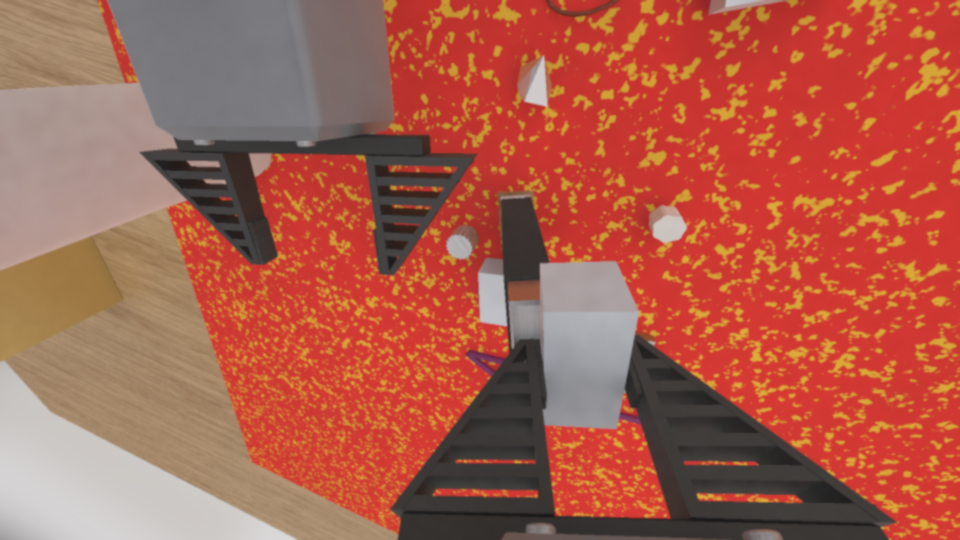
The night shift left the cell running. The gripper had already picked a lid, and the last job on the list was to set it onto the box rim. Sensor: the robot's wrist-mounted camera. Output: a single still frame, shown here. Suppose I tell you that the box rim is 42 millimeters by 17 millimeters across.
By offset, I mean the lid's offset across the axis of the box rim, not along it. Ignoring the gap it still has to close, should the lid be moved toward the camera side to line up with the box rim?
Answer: No
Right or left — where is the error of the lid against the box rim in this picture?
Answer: Right
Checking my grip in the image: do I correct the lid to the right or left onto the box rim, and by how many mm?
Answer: Left, 16 mm
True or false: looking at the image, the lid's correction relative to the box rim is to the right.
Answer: False
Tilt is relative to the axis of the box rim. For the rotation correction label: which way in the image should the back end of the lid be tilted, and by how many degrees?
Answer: Right, 4.2°
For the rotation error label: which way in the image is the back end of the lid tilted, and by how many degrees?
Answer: Left, 4.2°
